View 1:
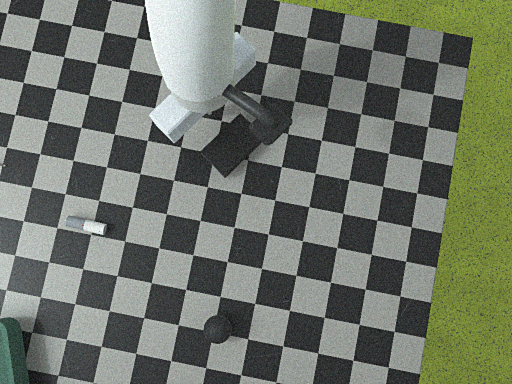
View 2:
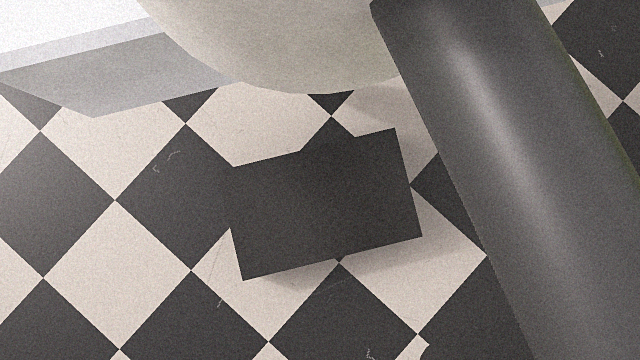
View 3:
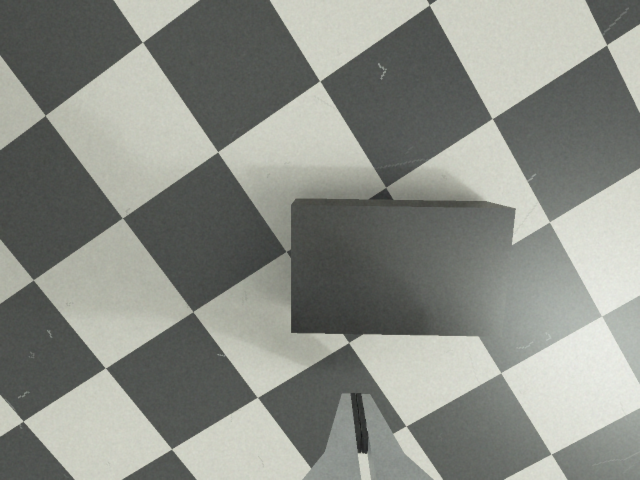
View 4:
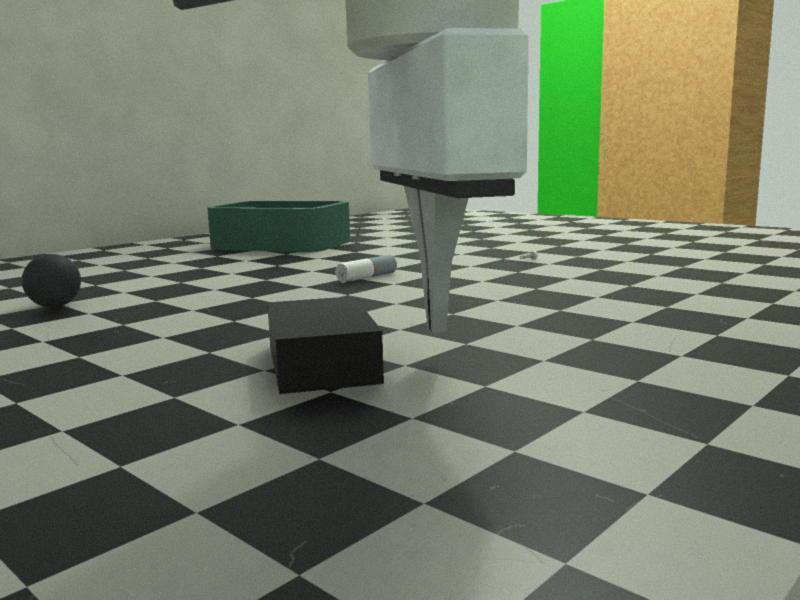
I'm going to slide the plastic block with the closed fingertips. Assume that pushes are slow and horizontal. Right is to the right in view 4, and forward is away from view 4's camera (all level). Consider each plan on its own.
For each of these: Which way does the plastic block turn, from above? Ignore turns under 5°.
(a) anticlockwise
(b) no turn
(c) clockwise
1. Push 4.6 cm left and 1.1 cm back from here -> c
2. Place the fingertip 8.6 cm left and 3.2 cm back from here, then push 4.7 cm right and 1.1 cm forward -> a
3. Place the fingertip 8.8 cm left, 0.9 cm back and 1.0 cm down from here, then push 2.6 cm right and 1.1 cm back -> a
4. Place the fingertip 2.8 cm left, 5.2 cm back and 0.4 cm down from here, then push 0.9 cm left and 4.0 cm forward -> a
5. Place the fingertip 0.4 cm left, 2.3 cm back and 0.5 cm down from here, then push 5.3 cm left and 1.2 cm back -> c
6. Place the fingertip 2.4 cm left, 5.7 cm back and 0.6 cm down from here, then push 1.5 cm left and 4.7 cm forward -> a
